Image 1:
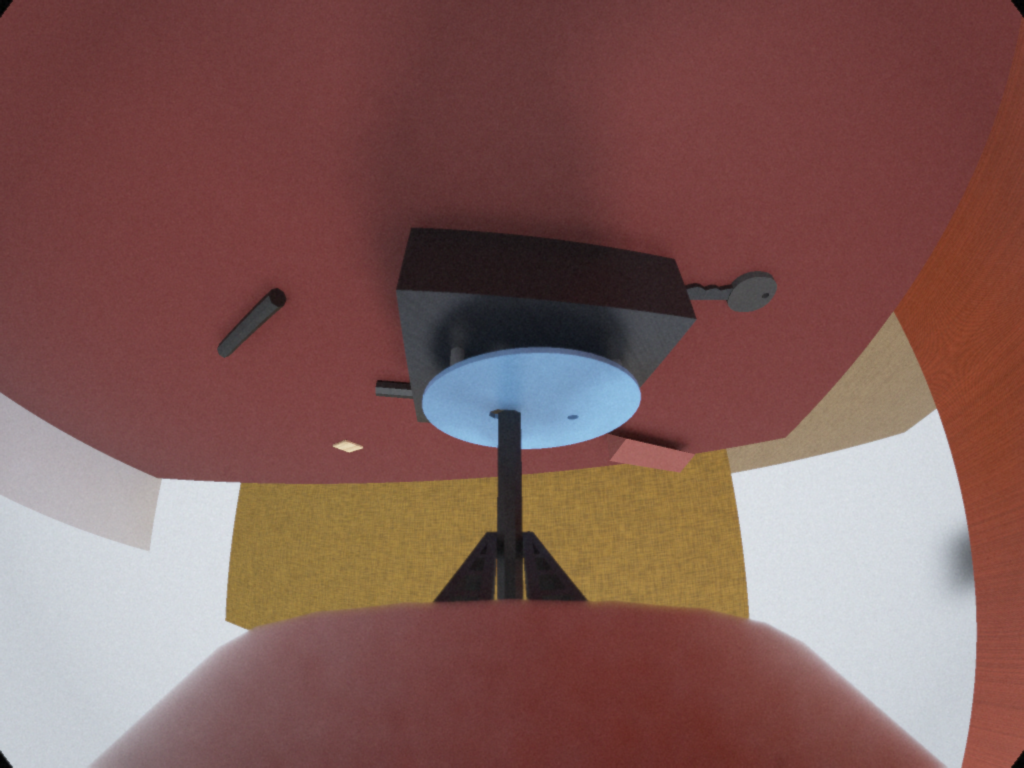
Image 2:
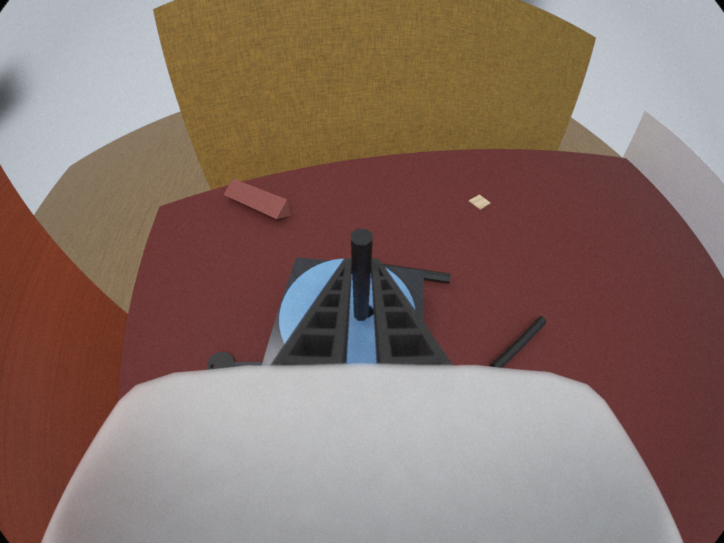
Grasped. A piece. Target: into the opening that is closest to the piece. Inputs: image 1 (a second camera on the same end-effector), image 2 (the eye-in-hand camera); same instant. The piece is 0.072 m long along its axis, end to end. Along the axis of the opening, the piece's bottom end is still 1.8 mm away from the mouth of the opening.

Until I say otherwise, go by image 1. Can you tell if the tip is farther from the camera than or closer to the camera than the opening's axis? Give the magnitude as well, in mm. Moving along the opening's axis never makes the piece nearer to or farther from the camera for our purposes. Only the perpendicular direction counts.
Closer, 3.4 mm

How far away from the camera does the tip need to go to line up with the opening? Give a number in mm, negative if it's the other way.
+3.4

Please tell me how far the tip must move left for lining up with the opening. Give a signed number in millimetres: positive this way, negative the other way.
+3.4

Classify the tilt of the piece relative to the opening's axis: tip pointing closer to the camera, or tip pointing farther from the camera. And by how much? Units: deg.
Farther, 1 degree

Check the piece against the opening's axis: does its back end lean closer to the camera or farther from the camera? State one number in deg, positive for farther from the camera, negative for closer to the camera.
-1
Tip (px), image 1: [509, 414]
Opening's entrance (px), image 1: [500, 414]
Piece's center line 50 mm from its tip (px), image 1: [509, 542]
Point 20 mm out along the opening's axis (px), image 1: [501, 461]
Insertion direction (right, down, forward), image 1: [-0.01, -0.88, 0.48]
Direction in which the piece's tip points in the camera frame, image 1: [0.00, -0.87, 0.50]
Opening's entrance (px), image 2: [366, 311]
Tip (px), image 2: [361, 314]
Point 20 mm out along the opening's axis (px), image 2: [366, 294]
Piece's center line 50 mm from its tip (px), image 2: [361, 267]
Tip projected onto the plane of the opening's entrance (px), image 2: [361, 315]
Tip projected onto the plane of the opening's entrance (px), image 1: [509, 410]
